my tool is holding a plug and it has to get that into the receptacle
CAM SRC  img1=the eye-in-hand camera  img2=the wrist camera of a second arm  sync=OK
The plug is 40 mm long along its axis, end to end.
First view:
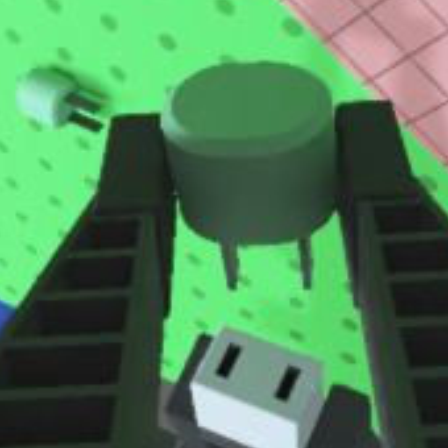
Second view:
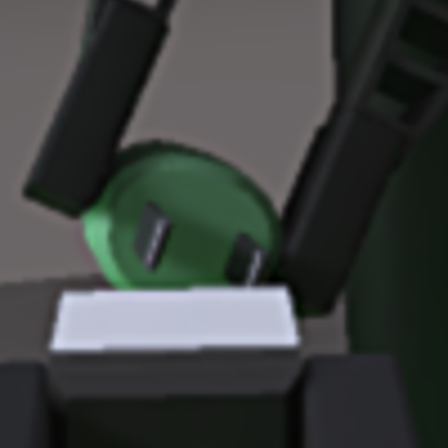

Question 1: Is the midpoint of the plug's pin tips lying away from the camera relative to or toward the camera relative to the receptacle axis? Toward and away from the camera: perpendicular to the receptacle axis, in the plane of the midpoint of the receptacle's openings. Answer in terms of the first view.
Toward
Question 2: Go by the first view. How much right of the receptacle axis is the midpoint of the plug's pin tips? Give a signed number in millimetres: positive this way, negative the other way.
4
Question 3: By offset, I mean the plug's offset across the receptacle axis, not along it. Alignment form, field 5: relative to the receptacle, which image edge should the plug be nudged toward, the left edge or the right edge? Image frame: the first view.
Left edge
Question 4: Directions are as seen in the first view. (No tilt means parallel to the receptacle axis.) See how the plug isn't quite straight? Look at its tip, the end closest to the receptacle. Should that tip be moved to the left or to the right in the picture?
Left
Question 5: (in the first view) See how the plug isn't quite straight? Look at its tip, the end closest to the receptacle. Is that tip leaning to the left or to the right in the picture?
Right
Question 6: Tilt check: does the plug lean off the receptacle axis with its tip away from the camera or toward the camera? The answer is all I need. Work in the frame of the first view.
Toward
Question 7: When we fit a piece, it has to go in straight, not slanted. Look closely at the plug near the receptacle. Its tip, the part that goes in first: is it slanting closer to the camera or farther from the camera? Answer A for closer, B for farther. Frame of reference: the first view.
A
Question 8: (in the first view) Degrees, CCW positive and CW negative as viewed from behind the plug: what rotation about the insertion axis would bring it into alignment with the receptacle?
-20°
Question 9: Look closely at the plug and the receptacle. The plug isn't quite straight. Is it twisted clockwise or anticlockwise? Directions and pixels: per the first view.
anticlockwise
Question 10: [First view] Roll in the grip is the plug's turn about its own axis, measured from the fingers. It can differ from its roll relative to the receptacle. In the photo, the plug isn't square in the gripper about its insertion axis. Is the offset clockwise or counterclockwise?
Clockwise
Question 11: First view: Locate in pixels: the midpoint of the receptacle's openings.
(257, 371)
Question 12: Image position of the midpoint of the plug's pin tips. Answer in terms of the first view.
(271, 277)
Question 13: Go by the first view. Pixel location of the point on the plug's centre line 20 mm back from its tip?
(258, 194)
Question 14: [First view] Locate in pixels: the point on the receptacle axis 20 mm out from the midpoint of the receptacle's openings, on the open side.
(253, 319)
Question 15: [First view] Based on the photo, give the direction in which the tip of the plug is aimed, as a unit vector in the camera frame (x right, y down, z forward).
[0.11, 0.75, 0.65]
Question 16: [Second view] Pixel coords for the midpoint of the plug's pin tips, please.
(208, 261)
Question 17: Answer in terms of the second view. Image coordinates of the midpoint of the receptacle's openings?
(176, 358)
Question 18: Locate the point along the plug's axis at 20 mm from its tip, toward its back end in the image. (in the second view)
(187, 237)
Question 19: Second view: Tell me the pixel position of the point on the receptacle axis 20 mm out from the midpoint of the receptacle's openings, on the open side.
(175, 302)
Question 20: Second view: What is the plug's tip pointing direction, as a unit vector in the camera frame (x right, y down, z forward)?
[0.13, 0.20, -0.97]
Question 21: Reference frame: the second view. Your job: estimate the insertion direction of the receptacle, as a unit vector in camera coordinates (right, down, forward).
[0.01, 0.30, -0.95]
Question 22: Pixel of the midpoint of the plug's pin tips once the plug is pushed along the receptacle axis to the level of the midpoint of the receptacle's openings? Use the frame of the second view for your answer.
(215, 356)
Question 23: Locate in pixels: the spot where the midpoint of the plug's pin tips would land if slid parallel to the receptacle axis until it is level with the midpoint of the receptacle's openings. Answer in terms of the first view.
(276, 379)
